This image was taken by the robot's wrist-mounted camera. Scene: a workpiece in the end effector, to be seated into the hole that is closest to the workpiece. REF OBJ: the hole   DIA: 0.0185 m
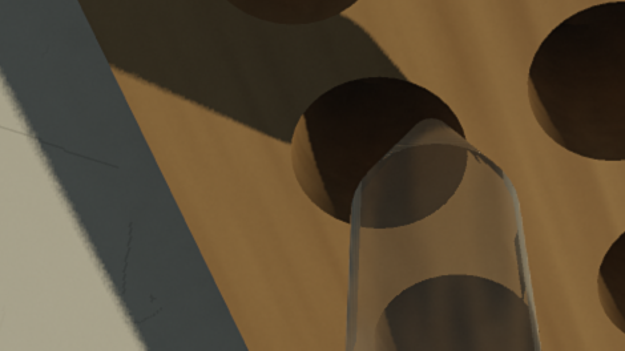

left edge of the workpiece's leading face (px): (411, 135)
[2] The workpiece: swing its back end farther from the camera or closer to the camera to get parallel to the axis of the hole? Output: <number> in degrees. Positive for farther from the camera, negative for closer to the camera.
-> -1
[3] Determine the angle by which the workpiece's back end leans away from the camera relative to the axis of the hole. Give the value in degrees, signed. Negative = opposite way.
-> 1
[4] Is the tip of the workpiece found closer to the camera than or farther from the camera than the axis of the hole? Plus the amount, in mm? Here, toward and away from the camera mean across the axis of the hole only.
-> 2.4 mm closer
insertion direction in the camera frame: [0.02, -0.41, 0.91]
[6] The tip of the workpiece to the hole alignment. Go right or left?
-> left
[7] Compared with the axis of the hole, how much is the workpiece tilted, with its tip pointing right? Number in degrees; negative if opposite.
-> 0
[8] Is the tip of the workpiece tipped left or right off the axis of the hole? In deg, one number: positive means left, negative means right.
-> 0
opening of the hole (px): (379, 154)
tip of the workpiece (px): (431, 135)
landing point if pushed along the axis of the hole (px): (431, 134)
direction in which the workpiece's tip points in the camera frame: [0.01, -0.42, 0.91]
